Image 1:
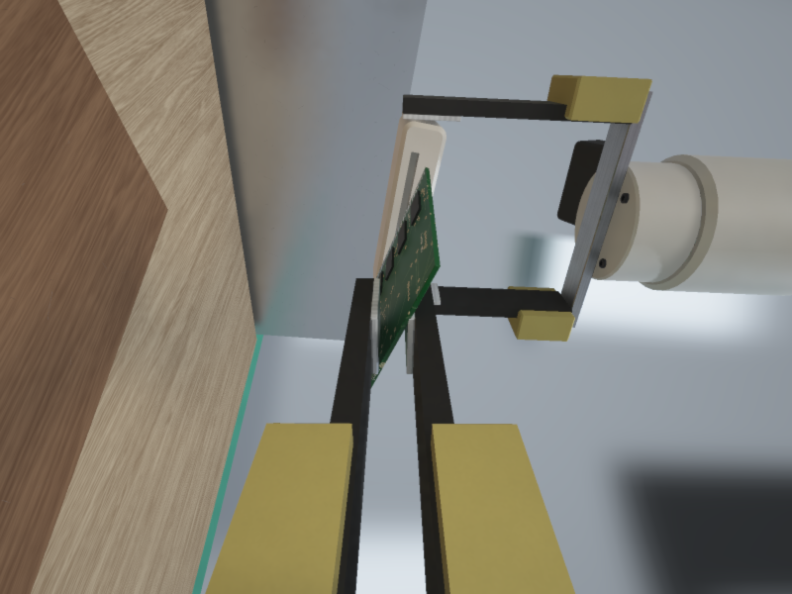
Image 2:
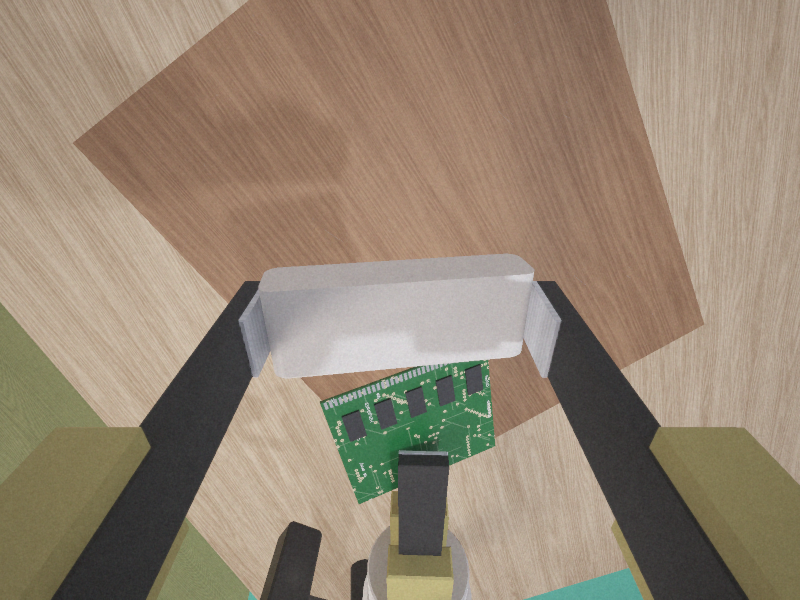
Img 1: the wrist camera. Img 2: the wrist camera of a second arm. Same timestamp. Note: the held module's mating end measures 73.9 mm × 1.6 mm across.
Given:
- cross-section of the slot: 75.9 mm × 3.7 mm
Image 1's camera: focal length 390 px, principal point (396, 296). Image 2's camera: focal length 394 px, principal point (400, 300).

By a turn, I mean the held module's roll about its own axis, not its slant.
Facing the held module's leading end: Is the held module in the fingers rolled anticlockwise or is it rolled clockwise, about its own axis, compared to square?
Anticlockwise
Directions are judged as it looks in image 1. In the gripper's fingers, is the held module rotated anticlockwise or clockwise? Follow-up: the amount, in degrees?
Clockwise, 20°
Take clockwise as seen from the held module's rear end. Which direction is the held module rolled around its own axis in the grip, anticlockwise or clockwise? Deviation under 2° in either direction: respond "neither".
Clockwise
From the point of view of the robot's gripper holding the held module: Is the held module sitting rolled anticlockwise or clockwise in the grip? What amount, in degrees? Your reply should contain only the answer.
Clockwise, 20°
